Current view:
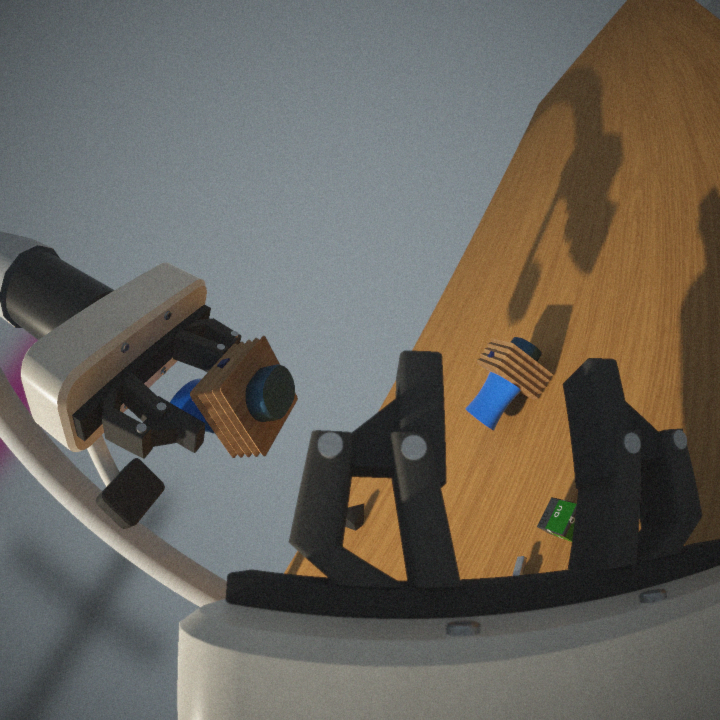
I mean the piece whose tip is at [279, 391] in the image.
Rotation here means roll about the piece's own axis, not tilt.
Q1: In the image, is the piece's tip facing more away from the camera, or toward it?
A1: toward
